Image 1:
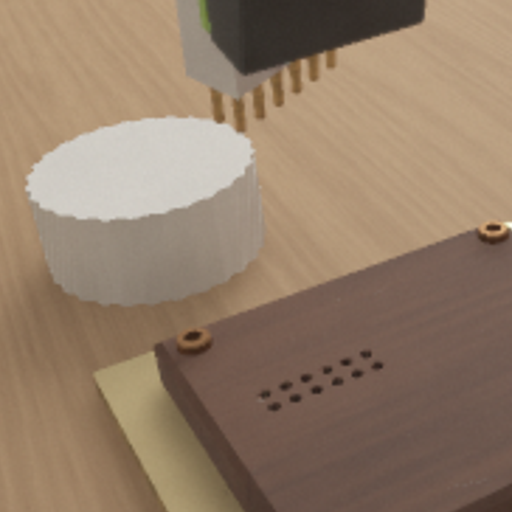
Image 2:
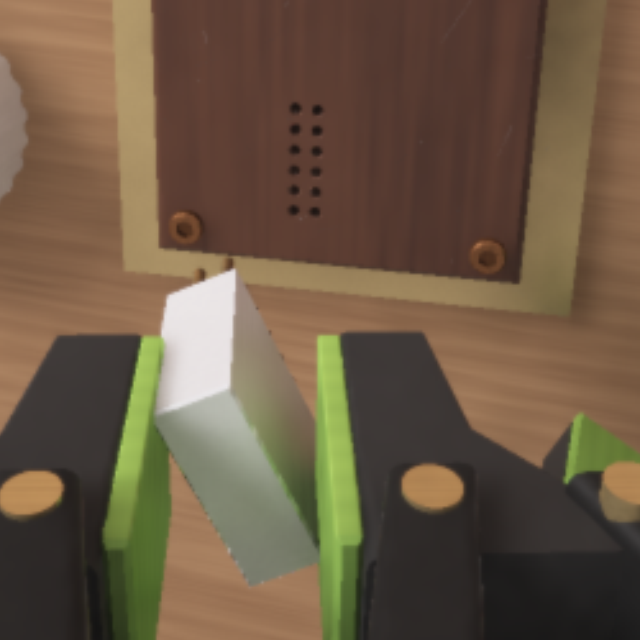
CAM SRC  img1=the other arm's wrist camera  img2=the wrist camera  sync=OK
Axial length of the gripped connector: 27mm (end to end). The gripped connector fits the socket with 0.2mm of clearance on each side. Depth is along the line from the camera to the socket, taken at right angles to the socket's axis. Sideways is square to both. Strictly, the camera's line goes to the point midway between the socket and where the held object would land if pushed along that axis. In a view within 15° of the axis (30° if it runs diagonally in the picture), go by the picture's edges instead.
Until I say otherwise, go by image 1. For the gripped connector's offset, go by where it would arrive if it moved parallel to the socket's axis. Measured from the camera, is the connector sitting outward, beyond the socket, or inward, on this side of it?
Inward
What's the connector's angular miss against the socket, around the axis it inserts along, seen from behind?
24 degrees counterclockwise
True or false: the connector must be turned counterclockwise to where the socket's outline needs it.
False
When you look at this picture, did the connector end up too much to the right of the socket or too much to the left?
left
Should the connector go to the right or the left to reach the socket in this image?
The right
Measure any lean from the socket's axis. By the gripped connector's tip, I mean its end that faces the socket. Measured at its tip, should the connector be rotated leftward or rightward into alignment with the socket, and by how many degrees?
Rightward, 3°
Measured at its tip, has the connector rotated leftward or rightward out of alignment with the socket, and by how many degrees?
Leftward, 3°
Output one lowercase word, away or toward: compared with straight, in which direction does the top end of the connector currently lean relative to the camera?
toward
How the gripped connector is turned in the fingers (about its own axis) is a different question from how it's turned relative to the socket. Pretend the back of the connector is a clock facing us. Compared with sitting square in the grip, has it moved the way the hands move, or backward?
It has moved backward, 24°.
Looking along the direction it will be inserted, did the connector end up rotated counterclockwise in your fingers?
Yes
